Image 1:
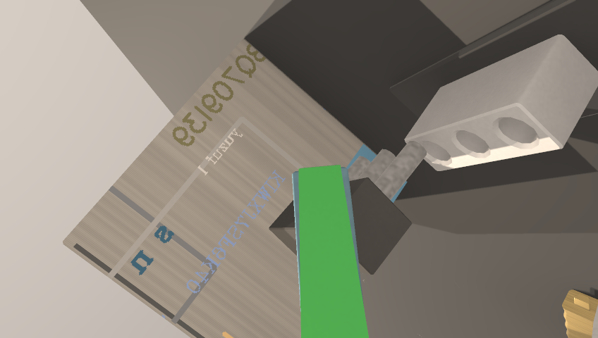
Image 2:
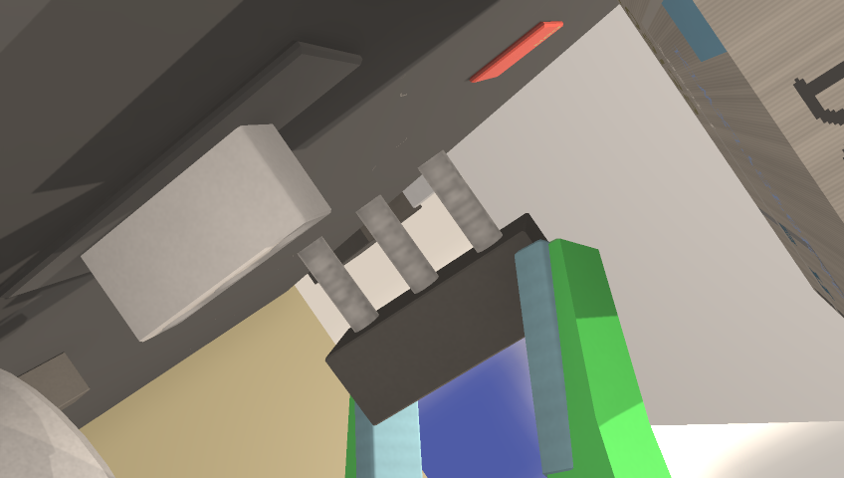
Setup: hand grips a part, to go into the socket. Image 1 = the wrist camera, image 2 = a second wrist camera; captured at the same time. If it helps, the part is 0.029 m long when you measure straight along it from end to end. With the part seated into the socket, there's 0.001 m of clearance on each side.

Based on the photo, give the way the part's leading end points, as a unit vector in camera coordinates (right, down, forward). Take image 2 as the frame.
[-0.58, -0.81, -0.09]
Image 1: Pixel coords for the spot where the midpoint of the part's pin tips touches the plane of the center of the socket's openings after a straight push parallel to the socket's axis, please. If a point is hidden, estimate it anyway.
[394, 148]
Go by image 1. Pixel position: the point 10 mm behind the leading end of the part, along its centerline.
[363, 186]
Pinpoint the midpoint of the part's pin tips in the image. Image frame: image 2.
[367, 203]
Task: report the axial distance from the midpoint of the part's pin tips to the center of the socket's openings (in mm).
2 mm
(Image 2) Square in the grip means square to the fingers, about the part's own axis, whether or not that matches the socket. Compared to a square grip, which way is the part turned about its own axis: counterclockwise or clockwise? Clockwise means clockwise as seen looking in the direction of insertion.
Clockwise
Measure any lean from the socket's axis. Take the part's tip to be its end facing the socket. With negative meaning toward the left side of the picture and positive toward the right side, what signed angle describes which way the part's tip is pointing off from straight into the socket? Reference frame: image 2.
-2°
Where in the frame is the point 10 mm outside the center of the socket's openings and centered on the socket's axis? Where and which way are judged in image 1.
[445, 183]
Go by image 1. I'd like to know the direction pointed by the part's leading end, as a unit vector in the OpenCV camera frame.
[0.63, -0.71, 0.31]
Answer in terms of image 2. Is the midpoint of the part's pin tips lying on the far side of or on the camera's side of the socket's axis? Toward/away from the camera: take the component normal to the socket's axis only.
Camera's side
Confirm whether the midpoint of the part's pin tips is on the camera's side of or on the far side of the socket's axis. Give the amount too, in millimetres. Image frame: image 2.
Camera's side, 6 mm
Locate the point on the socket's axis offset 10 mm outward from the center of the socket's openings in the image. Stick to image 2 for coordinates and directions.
[272, 329]
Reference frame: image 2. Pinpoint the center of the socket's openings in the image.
[236, 277]
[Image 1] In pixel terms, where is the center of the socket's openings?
[470, 144]
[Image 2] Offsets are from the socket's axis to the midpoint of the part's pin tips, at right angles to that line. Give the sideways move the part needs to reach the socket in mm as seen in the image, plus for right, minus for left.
-23 mm
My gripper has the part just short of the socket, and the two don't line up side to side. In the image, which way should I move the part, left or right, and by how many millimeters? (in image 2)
Left, 23 mm
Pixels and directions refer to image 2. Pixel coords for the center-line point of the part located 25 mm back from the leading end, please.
[461, 332]
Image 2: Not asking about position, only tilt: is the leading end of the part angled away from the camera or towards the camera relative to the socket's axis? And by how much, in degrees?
Towards, 4°
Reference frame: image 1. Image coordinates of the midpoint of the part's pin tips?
[389, 156]
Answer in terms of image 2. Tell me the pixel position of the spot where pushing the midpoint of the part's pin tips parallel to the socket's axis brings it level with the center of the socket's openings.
[359, 190]
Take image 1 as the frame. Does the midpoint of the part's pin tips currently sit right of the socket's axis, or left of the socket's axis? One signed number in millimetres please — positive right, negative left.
-13
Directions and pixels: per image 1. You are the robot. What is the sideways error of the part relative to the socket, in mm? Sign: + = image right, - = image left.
-13 mm
